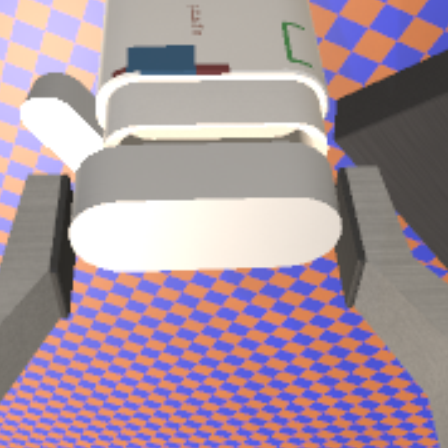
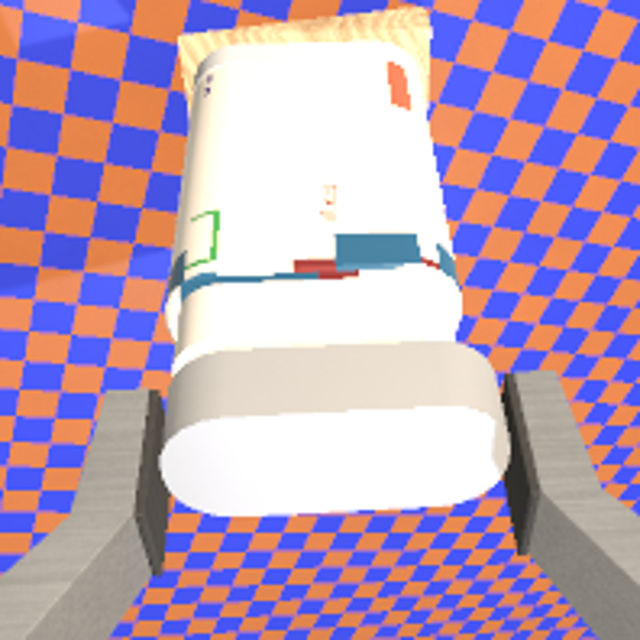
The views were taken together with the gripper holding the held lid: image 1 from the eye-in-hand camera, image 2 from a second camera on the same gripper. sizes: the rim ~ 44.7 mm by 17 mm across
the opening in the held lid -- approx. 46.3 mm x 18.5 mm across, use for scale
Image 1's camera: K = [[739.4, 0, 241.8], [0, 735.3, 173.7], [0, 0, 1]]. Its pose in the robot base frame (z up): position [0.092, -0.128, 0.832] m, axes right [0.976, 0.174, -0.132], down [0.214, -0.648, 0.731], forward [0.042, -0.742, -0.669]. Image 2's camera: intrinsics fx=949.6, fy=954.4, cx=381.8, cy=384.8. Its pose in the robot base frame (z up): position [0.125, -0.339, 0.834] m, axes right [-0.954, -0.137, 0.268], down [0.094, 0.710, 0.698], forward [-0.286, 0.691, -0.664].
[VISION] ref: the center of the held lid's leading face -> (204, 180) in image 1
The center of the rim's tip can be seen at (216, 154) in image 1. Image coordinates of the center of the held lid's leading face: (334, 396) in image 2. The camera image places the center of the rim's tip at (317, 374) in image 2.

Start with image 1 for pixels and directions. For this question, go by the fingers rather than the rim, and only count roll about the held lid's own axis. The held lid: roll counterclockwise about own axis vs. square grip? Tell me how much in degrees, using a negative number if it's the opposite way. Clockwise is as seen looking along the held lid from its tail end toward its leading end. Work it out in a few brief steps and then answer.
Across its leading end, its midline runs from (76, 183) to (329, 177)
Square in the fingers, that would run from (76, 183) to (329, 177)
So it's rolled about 0°
Final answer: 0

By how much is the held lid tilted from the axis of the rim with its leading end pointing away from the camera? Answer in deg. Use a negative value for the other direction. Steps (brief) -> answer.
If it were straight, the held lid would be seen about 48° from end-on
It's seen about 50° from end-on
Its tail end leans 50 - 48 = 2° farther from the camera, so its leading end points closer to the camera
Final answer: -2

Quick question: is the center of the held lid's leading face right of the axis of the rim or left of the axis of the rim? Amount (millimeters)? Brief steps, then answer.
Leading end at (204, 180), rim at (216, 154)
Gap along the axis ≈ 5.8 mm
Pushed straight on, it lands at (203, 158)
Its miss has a component of 12.6 px left
Scale that way ≈ 5.02 px/mm
Offset = 12.6 / 5.02 = 2.5 mm
Final answer: left, 2.5 mm

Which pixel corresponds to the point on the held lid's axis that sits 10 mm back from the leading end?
(206, 221)

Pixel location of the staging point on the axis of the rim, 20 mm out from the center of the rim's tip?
(221, 234)

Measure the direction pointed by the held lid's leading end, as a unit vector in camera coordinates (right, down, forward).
[-0.07, -0.75, 0.65]

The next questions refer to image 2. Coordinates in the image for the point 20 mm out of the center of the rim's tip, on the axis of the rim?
(320, 475)

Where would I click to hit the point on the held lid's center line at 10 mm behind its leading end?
(336, 445)

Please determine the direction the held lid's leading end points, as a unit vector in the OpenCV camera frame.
[-0.07, -0.71, 0.70]

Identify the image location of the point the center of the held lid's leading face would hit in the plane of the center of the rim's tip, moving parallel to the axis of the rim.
(332, 368)

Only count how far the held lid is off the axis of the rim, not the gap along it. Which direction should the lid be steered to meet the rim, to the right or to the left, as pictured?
It should be steered to the left.
